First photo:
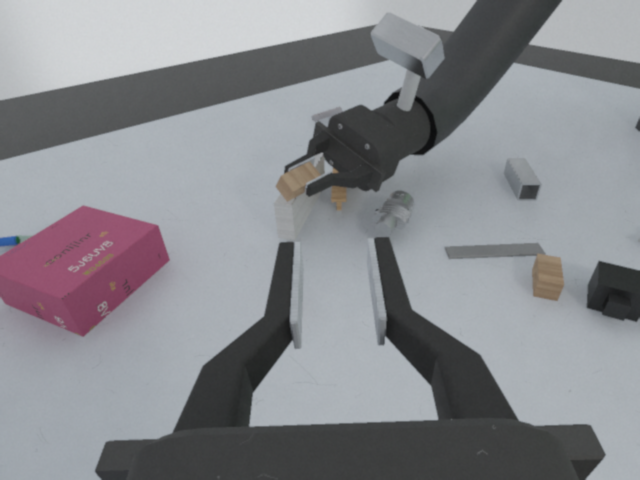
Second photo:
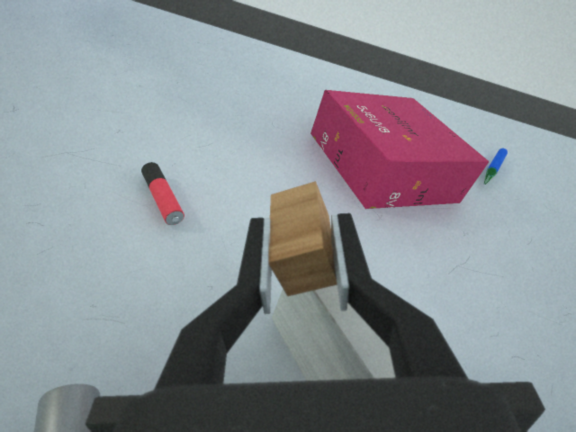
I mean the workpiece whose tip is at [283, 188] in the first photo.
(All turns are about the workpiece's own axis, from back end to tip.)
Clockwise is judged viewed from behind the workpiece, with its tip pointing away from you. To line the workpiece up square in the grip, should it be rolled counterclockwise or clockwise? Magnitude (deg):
16.7° clockwise
